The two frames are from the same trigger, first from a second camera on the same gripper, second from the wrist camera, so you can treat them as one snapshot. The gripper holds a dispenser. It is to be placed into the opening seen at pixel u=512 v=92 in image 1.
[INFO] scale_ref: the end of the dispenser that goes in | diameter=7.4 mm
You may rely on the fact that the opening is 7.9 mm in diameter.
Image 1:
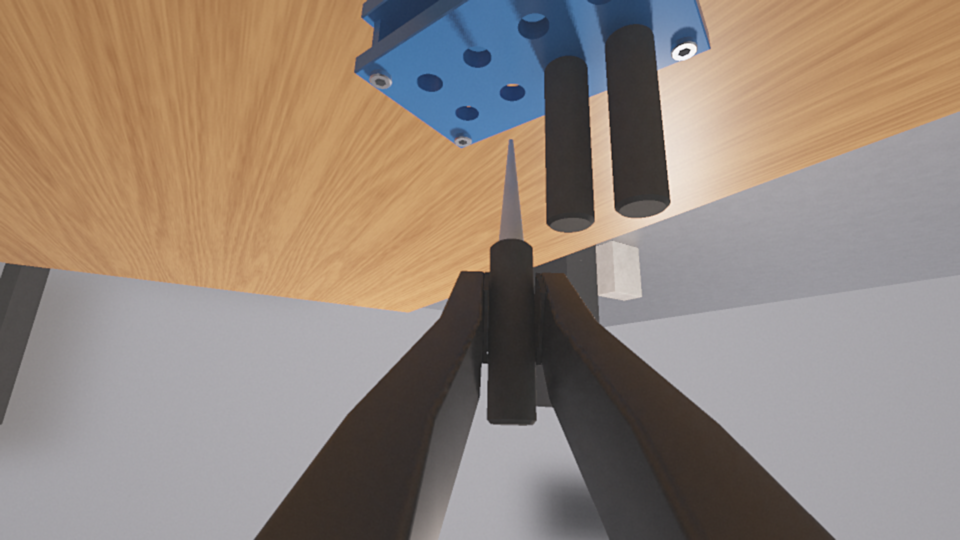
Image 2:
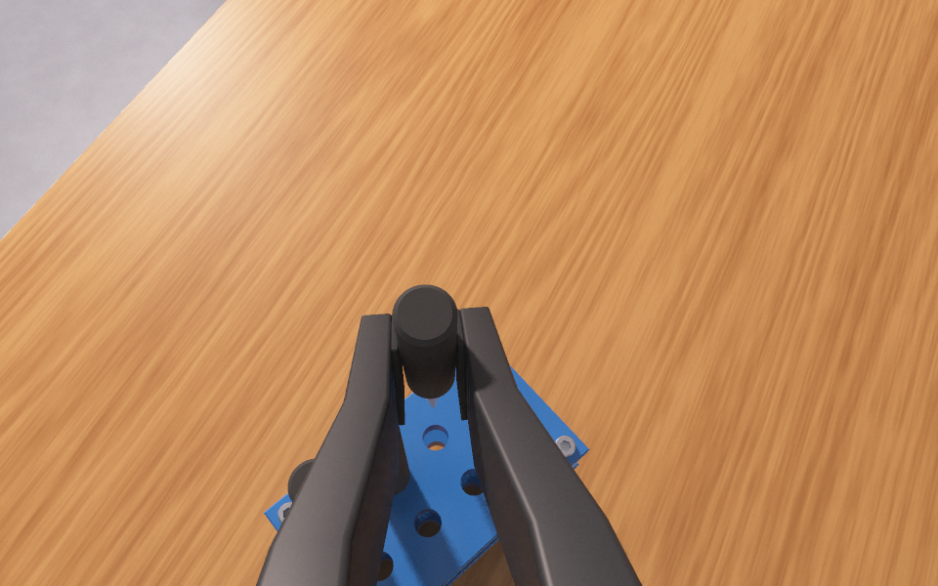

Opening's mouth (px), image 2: x=435, y=437
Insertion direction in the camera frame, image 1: [0.03, -0.96, 0.27]
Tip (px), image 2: x=433, y=405

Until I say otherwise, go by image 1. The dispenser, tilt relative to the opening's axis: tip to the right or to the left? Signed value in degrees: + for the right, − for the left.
-1

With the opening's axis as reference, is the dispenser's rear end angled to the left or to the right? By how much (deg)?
Right, 1 degree
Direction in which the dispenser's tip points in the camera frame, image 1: [0.02, -0.93, 0.37]
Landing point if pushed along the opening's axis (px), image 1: x=511, y=106
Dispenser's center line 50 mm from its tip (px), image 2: x=429, y=360
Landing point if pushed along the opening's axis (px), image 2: x=434, y=417

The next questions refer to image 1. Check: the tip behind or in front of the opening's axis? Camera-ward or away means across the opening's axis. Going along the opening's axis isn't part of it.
Behind

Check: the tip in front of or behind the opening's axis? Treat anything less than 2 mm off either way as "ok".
Behind
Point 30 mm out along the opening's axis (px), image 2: x=433, y=408

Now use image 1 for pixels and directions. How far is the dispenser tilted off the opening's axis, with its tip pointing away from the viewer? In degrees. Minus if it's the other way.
6

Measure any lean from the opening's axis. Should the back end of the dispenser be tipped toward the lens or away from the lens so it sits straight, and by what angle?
Away from the lens, 6°
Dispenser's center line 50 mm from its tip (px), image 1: x=511, y=293
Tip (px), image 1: x=511, y=140

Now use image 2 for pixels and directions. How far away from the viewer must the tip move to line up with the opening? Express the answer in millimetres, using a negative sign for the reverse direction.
-6

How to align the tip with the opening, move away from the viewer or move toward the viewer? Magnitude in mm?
Toward, 6 mm
